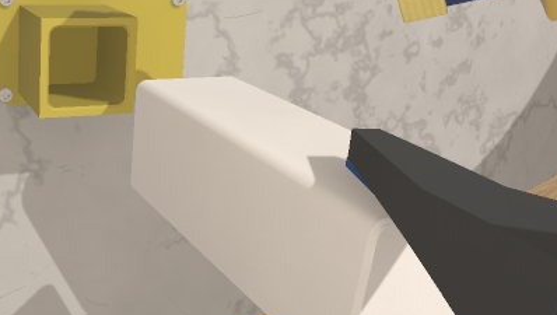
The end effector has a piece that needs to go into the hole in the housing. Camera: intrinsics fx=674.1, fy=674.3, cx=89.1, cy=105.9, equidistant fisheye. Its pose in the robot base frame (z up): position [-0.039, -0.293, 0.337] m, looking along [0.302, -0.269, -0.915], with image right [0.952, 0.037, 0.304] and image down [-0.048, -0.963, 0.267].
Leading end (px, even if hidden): (183, 131)
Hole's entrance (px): (89, 67)
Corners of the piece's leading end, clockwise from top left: (138, 83), (232, 78), (223, 175), (132, 185)
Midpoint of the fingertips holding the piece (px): (344, 241)
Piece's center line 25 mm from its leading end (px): (226, 160)
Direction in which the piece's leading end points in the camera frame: [-0.33, -0.27, 0.91]
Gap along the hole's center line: 87.6 mm
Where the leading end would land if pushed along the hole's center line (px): (91, 67)

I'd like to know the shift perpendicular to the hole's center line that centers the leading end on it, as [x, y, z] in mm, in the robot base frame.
[-1.0, 0.0, 0.0]

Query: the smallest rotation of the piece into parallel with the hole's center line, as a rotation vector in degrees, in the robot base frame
[0, -2, 0]

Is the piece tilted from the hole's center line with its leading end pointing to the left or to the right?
Left

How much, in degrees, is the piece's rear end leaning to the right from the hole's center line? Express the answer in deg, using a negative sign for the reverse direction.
2

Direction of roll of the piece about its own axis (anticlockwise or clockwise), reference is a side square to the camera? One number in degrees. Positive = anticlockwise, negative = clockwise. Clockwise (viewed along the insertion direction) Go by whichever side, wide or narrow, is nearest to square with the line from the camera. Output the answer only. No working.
33

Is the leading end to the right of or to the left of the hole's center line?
Right

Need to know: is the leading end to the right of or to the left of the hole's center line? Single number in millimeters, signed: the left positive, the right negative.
-1.0

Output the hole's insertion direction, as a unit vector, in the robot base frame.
[0.00, 0.00, -1.00]
